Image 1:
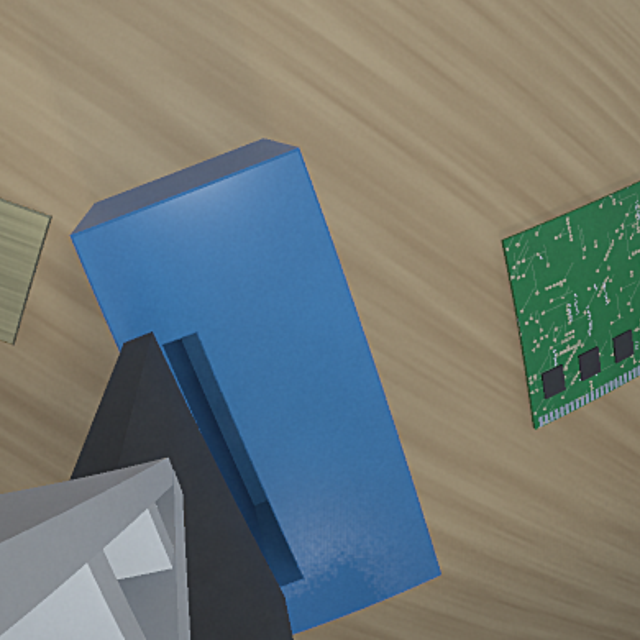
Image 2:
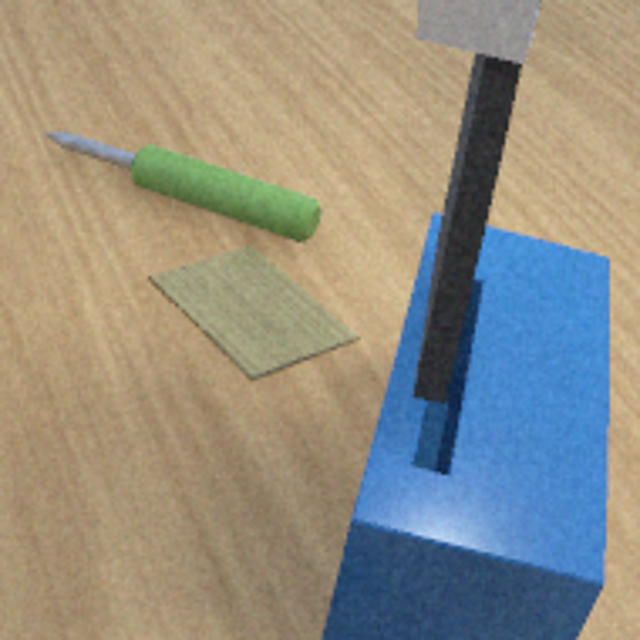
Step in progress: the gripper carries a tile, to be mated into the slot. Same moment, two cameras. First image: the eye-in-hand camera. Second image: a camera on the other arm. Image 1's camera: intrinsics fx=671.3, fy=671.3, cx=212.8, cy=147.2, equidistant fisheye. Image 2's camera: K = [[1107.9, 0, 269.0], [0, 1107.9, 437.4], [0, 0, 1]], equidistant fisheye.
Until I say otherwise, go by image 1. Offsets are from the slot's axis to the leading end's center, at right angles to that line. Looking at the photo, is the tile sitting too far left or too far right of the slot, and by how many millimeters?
Too far left, 6 mm
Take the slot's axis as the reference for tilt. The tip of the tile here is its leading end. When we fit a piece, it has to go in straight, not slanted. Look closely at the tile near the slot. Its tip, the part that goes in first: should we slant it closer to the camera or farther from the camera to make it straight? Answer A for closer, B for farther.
A
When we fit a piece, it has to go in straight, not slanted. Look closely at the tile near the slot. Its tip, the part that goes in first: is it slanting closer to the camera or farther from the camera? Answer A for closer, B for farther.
B
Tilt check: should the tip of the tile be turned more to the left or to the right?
left
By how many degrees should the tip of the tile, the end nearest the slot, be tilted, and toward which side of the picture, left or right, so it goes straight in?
2.3° to the left
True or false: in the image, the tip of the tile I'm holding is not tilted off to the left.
True
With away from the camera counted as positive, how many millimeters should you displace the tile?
5 mm
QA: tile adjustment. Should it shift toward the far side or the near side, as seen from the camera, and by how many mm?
Far side, 5 mm
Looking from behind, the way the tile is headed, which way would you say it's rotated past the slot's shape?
Counterclockwise.
